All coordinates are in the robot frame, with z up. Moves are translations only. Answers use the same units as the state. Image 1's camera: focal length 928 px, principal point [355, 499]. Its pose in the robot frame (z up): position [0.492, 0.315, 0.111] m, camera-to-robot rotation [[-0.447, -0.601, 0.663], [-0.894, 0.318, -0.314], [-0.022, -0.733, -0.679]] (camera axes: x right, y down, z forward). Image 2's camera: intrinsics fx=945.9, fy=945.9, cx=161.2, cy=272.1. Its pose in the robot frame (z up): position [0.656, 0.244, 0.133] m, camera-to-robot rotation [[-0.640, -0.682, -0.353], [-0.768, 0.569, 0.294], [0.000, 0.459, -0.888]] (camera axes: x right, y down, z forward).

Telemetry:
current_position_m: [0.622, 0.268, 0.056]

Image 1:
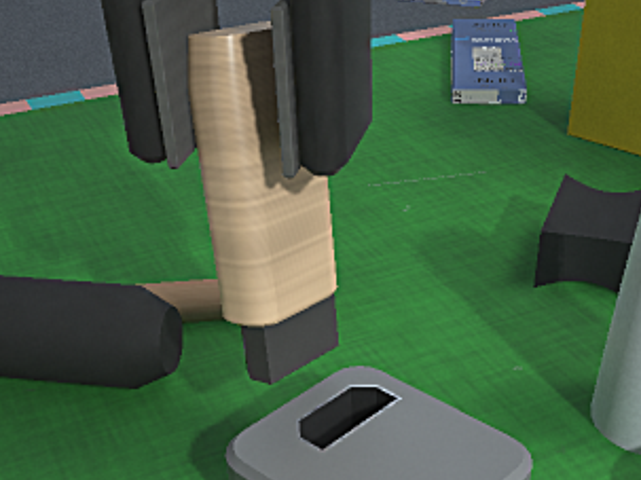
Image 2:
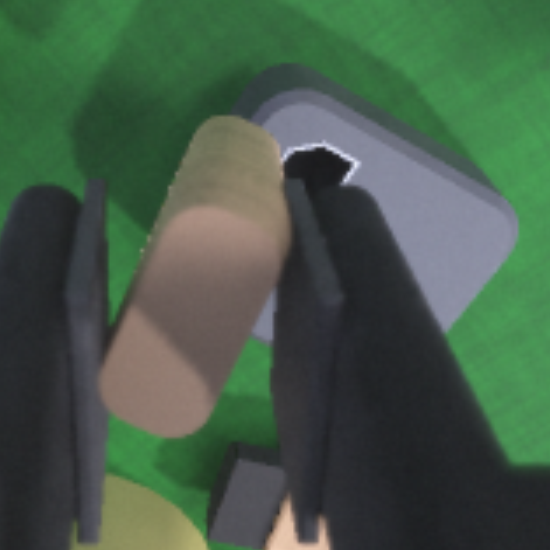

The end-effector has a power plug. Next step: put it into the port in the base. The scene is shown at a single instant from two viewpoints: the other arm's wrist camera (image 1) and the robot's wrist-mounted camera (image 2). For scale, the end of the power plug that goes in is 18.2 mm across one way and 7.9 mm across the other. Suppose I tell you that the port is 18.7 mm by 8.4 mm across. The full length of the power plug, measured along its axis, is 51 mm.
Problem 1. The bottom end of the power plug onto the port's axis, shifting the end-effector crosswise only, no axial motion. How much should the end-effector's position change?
[-0.011, -0.005, 0.000]
